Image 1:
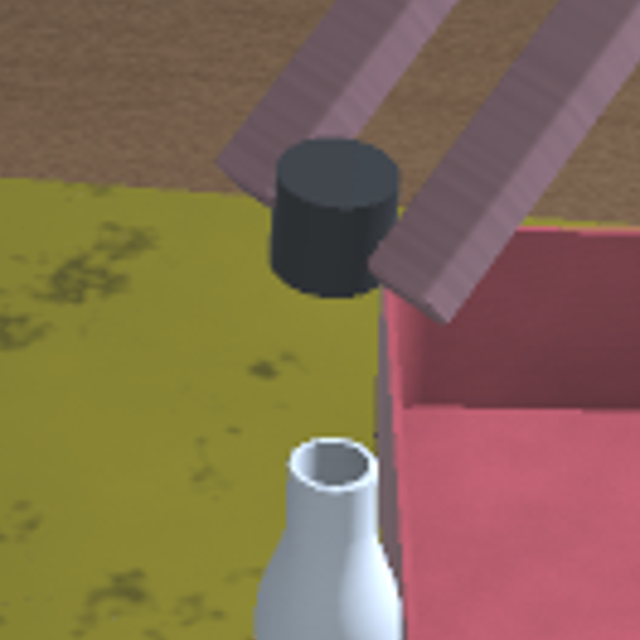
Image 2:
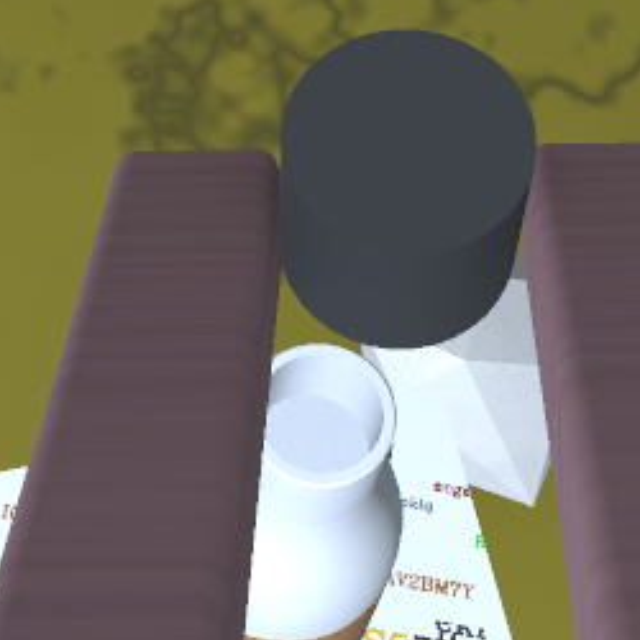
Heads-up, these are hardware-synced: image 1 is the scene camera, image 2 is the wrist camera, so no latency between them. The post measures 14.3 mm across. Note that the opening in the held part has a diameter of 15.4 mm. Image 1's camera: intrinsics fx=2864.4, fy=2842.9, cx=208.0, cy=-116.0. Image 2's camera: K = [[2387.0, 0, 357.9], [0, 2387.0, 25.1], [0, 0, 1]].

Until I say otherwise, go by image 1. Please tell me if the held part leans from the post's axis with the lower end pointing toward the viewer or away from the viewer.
away
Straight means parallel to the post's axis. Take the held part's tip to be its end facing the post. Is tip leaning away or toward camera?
away
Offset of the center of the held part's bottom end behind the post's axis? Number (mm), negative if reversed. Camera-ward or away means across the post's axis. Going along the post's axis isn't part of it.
+1.1
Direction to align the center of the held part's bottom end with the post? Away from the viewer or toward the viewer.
toward
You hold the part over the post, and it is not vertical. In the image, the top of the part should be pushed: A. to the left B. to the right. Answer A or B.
A
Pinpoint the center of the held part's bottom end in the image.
[329, 262]
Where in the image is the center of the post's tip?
[332, 463]
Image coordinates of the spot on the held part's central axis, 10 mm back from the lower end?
[334, 210]
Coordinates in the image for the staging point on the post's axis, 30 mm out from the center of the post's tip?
[338, 304]
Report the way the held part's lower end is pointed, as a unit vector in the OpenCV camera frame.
[-0.06, 0.87, 0.48]
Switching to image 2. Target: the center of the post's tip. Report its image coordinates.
[321, 412]
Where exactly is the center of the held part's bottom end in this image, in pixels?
[396, 241]
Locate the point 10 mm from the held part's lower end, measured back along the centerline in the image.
[403, 183]
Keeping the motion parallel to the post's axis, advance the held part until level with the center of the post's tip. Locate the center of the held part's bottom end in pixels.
[341, 411]
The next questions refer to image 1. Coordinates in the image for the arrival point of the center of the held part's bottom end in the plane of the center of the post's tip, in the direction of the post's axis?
[323, 459]
